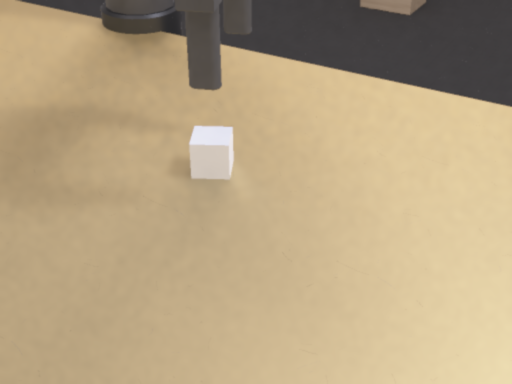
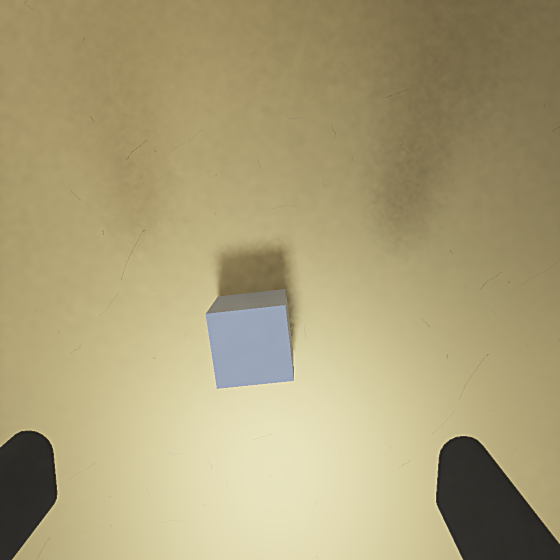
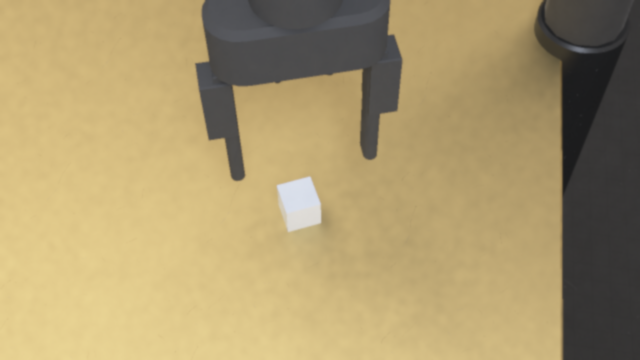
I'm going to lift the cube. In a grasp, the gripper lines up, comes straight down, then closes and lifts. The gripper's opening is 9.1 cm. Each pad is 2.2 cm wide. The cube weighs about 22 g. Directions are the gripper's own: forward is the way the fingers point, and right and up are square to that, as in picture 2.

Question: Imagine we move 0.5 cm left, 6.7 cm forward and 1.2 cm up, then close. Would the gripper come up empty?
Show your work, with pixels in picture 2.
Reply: Open fingertips: (128, 338) and (367, 340)
Their height above the table: 2.3 cm
Way in: clear.
The fingers overlap it by 0.6 cm from their tips.
They meet a corner or a slope.
That's too steep for friction to hold.
Answer: Yes.
